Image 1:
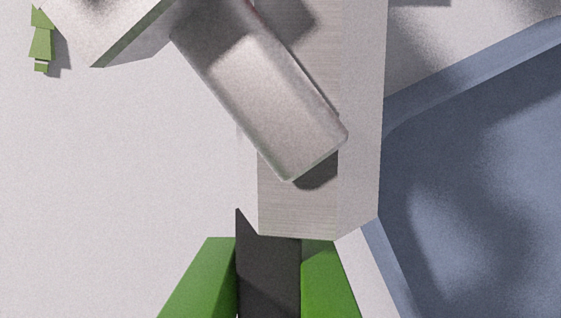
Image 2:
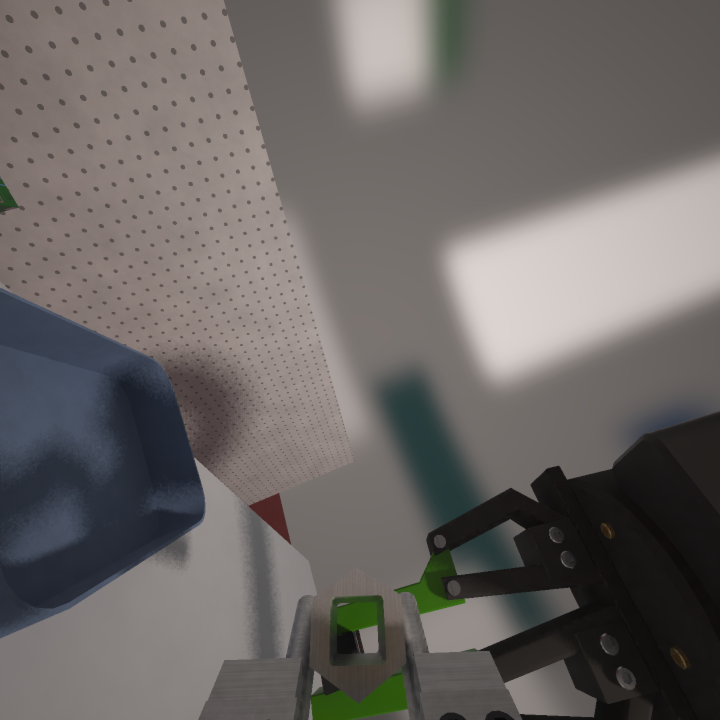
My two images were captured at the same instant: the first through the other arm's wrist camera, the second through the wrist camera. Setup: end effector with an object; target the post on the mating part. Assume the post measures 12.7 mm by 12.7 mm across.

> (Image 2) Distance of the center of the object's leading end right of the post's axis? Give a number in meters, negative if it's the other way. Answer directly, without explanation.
0.0058
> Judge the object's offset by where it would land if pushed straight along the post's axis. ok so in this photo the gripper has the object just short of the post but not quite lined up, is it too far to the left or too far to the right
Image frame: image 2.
too far to the right
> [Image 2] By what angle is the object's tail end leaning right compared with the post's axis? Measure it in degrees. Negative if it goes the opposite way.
0
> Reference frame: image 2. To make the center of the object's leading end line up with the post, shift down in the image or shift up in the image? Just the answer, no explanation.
Down
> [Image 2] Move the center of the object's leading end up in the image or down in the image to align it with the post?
Down
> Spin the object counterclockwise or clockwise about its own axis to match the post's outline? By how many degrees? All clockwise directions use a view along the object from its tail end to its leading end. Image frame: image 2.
Counterclockwise, 16 deg
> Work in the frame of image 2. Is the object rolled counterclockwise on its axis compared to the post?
No
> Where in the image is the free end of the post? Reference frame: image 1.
(267, 218)
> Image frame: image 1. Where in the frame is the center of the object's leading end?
(306, 213)
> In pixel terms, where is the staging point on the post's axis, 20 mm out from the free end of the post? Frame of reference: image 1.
(266, 119)
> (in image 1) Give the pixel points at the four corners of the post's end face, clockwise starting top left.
(235, 207), (295, 205), (302, 230), (235, 232)
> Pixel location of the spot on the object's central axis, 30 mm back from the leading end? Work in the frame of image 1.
(307, 46)
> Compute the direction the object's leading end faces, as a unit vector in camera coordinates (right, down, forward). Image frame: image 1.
[0.01, 0.96, 0.28]
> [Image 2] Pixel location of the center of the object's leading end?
(357, 627)
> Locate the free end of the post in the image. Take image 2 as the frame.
(339, 662)
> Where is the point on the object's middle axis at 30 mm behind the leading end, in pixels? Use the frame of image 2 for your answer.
(357, 628)
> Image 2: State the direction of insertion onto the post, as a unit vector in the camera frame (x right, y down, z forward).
[-0.01, 0.60, 0.80]
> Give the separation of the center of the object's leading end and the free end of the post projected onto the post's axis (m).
0.0041 m
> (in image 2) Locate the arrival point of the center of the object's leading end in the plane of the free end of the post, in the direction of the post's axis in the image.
(357, 627)
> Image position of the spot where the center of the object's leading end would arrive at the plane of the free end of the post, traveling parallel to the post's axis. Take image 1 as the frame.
(305, 234)
